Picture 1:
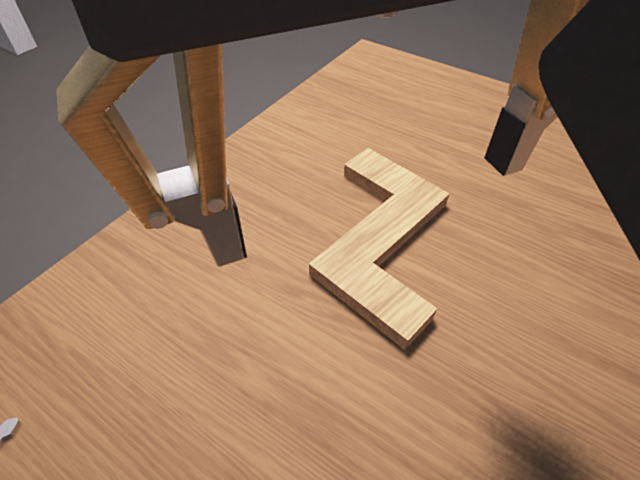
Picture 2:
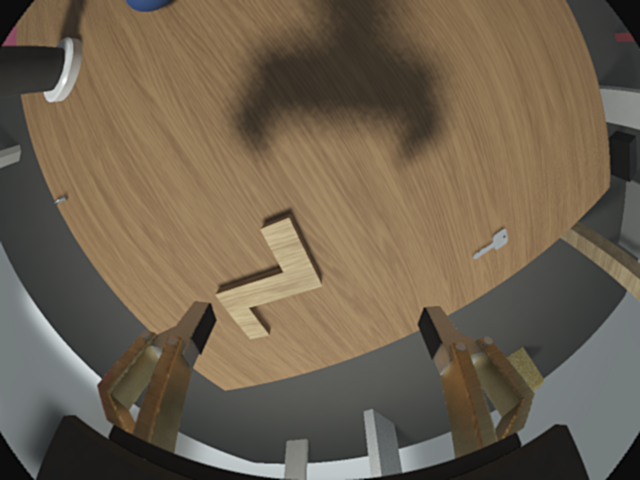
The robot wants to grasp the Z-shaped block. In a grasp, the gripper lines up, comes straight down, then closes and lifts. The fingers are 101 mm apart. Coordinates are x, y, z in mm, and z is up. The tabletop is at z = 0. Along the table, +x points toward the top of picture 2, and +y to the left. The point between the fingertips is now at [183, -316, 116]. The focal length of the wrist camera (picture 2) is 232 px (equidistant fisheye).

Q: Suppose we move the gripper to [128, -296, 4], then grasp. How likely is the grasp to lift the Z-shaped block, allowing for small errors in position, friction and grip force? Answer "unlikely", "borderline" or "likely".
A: borderline

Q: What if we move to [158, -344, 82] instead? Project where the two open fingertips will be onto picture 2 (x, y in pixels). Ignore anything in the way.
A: [283, 306] and [431, 304]

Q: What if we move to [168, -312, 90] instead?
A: [229, 299] and [394, 303]
